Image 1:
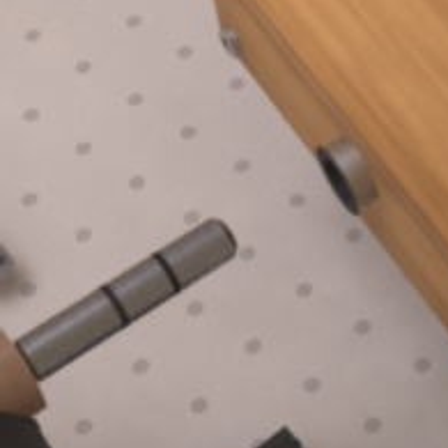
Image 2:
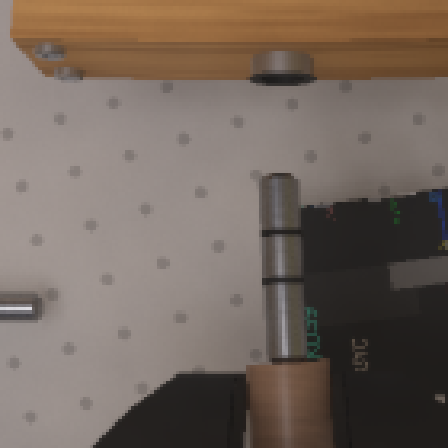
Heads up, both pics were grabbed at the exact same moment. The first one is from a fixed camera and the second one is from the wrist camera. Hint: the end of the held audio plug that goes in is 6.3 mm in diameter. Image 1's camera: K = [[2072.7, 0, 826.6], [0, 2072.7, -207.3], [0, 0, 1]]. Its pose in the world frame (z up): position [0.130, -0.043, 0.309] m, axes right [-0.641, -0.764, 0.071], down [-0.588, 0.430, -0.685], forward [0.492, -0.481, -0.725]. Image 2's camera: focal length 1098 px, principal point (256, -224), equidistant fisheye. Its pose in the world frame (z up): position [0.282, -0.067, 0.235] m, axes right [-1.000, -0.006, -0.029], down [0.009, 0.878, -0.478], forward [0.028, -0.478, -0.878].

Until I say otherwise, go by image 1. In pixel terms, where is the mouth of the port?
(337, 180)
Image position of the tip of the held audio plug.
(228, 233)
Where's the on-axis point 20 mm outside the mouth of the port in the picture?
(206, 258)
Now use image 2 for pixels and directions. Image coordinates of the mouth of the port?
(282, 79)
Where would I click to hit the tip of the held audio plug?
(277, 175)
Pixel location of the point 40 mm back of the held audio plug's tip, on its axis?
(291, 425)
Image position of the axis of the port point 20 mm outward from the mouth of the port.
(282, 200)
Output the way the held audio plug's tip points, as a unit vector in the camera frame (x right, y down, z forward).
[-0.05, -0.87, 0.50]
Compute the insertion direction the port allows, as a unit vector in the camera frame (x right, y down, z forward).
[0.01, -0.88, 0.48]
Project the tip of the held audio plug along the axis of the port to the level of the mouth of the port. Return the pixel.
(277, 77)
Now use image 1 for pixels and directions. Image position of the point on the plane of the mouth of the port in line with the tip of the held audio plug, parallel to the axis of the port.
(333, 171)
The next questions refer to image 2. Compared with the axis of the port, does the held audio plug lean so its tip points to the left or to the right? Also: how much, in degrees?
Left, 3°
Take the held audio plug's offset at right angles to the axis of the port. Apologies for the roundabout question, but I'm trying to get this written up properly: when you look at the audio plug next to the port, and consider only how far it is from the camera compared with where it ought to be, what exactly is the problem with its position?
It's too close to the camera
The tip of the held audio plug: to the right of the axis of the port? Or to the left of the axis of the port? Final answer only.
Left
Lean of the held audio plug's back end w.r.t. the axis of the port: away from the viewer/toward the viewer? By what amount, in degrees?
Toward, 1°
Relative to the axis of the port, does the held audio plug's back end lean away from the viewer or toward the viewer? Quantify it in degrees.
Toward, 1°
